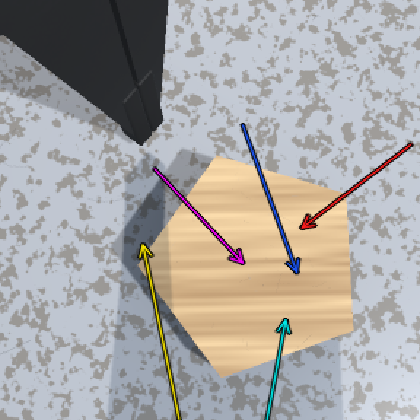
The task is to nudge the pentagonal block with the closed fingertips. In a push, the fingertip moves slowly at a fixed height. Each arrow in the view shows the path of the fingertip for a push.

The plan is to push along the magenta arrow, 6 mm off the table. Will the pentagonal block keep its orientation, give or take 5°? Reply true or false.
true
